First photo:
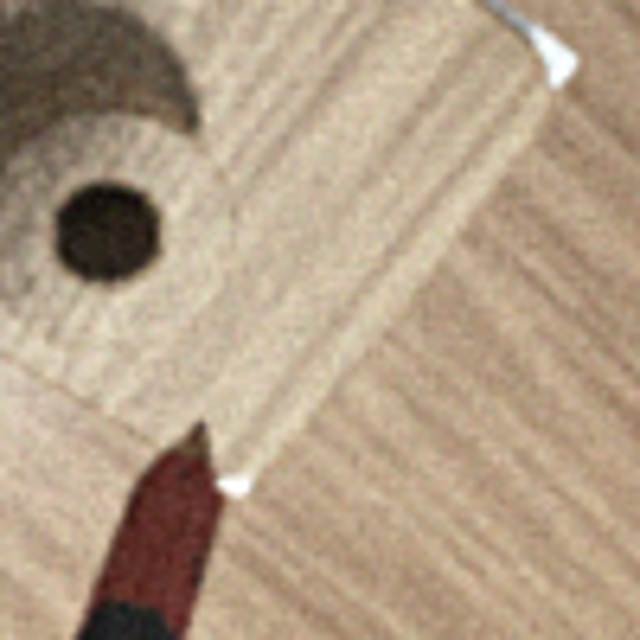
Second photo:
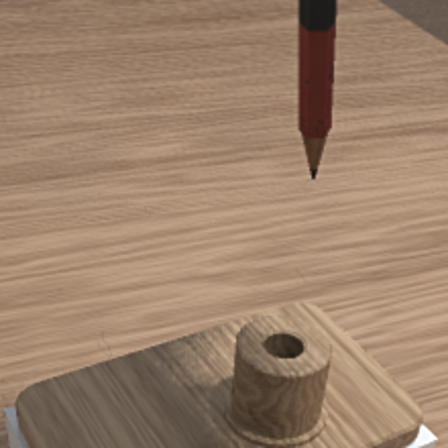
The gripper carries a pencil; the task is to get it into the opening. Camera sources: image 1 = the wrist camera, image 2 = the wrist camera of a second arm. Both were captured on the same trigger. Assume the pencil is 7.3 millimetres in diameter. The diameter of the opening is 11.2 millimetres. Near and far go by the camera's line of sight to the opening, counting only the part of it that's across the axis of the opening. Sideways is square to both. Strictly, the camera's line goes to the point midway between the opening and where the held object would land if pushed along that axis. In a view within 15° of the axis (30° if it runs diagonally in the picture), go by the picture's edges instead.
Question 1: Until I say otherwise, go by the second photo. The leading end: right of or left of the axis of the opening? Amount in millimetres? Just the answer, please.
right, 2 mm
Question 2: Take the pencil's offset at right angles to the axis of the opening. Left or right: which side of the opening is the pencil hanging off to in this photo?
right
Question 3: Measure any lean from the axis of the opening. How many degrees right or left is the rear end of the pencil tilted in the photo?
5° left.
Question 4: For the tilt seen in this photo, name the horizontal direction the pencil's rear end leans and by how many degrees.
Left, 5°
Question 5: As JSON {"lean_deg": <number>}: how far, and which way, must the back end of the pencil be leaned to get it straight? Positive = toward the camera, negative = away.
{"lean_deg": -15}
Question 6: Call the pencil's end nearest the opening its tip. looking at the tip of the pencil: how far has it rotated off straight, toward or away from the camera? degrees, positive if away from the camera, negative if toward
+15°
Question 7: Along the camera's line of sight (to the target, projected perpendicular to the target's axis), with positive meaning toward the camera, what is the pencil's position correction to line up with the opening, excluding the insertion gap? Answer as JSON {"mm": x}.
{"mm": 1}
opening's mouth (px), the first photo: [108, 235]
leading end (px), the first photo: [202, 424]
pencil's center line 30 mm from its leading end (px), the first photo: [150, 578]
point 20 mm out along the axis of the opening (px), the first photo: [134, 296]
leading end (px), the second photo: [313, 178]
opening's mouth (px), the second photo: [284, 343]
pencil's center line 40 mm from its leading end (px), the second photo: [317, 23]
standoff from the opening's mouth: 50 mm
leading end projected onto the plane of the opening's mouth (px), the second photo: [290, 342]
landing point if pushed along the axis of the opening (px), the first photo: [122, 246]
